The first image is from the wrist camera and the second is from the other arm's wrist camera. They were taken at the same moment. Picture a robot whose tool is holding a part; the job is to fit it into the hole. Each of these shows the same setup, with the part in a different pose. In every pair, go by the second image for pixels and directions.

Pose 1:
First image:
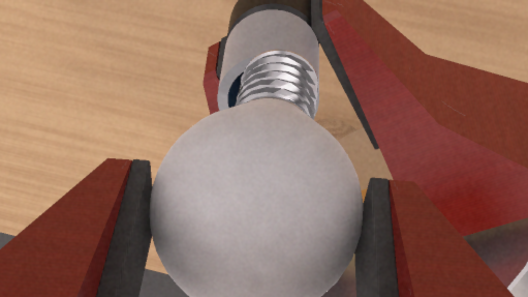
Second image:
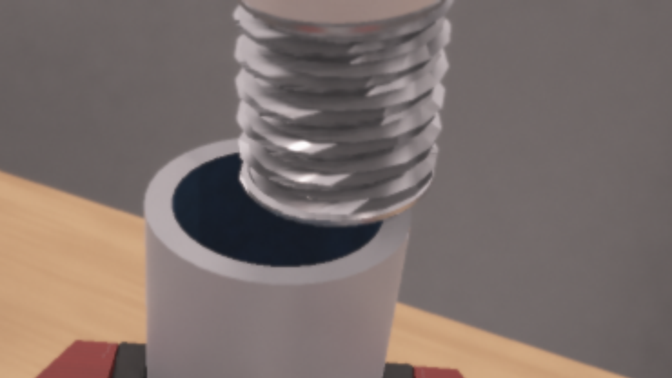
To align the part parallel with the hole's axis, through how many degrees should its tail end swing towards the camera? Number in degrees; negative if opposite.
0

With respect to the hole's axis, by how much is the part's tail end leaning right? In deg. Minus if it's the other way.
-5

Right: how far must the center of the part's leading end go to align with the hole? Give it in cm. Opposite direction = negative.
-0.3
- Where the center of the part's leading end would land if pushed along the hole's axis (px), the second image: (336, 186)

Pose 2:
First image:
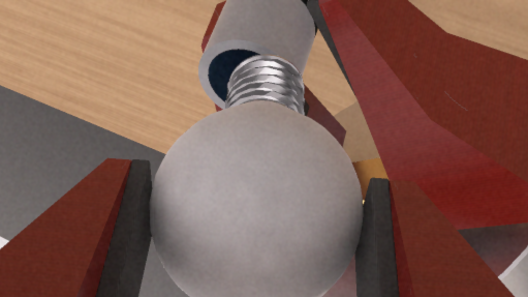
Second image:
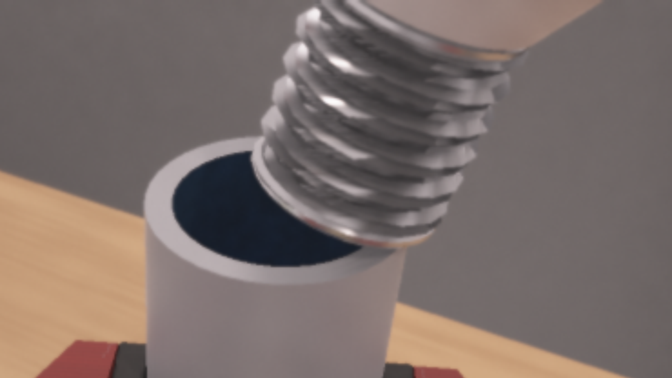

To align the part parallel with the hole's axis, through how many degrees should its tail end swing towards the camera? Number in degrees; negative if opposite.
+3

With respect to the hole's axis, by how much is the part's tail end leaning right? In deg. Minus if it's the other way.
+15

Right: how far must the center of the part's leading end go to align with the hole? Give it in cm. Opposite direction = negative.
-0.4
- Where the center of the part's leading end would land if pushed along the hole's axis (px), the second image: (340, 215)

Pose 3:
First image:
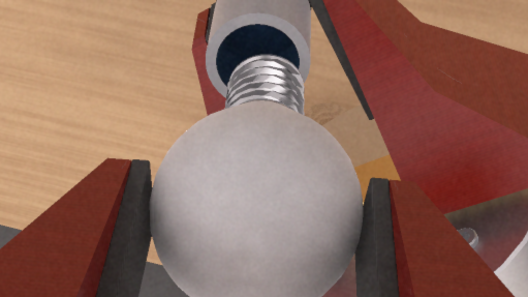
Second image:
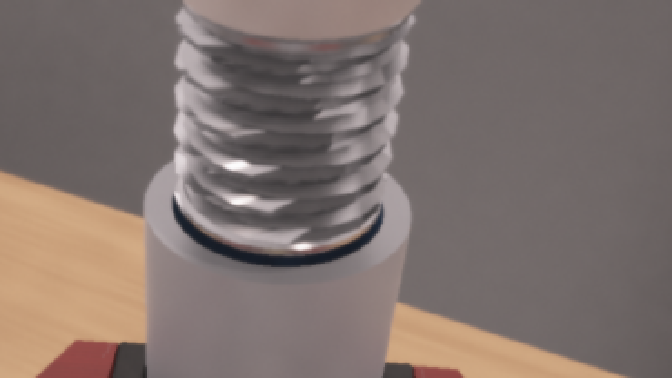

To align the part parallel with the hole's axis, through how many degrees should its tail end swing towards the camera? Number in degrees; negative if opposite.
0

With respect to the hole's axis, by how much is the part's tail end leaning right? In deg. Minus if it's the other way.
0
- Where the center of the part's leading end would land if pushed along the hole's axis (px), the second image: (275, 233)

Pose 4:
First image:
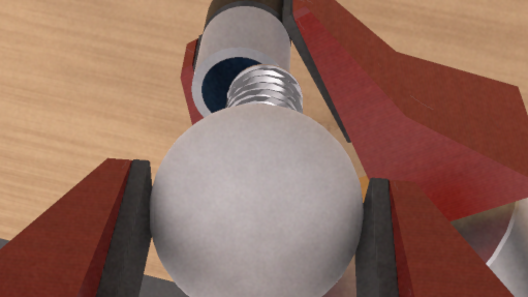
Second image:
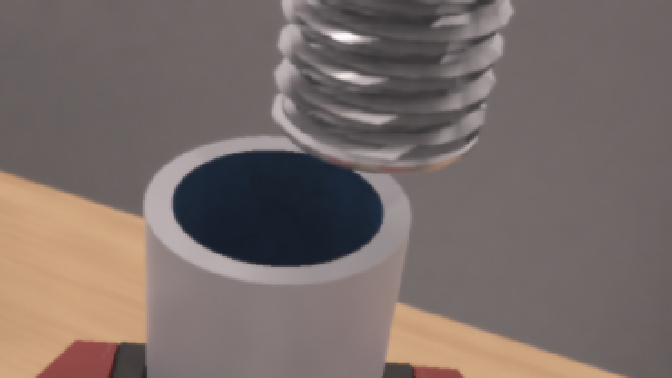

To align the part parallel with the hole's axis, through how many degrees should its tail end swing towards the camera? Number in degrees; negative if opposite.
+2

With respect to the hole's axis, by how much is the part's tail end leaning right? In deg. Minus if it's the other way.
+1

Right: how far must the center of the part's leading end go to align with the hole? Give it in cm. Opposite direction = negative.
-0.5
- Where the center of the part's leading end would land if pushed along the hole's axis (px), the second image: (362, 208)

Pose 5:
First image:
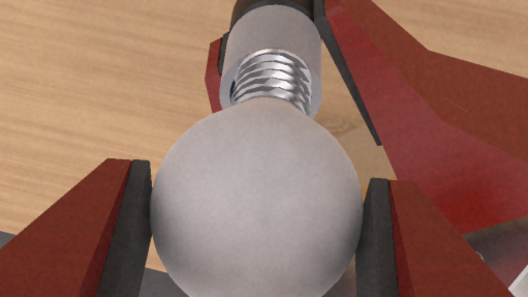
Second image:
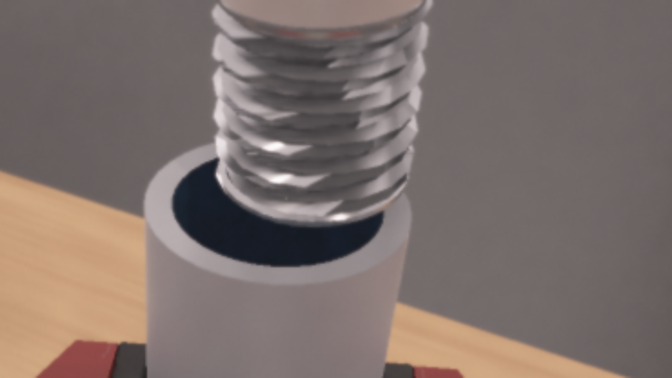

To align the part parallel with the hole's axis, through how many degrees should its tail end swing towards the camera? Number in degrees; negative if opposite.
-1

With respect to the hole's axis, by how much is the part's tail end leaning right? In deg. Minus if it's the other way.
-3

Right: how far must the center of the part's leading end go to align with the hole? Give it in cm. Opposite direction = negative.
-0.2
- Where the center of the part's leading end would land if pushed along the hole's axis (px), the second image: (312, 183)

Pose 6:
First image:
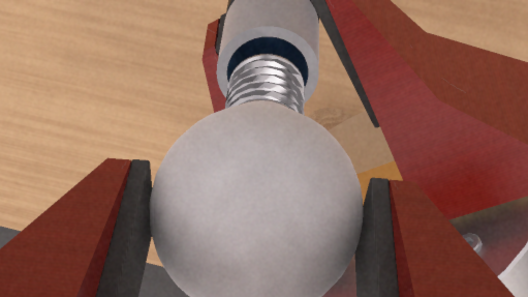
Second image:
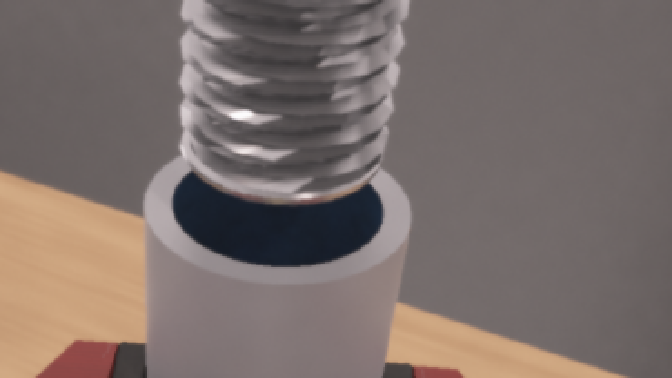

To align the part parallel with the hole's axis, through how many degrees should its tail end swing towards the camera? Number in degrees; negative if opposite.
0

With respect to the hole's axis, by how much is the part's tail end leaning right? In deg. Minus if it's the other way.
0

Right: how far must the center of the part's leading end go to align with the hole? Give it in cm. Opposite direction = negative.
0.0
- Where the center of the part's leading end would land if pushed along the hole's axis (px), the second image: (277, 204)
